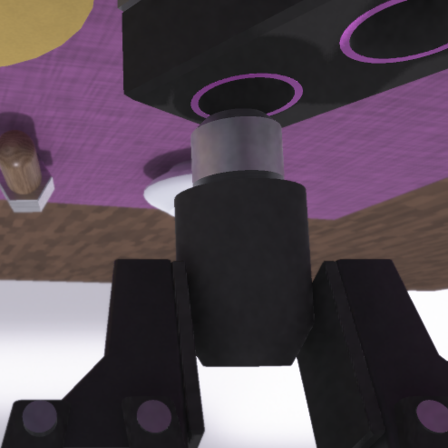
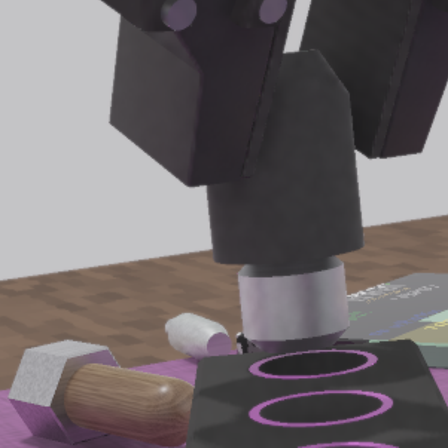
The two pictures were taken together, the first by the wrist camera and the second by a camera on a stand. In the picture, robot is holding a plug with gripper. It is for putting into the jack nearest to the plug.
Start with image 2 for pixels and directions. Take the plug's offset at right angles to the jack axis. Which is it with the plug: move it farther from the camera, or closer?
Move it closer to the camera, 3.9 mm.

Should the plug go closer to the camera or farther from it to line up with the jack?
Closer

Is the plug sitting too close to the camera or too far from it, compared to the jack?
Too far

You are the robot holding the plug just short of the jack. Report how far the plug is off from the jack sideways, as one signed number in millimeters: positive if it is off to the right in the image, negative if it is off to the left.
-2.0 mm
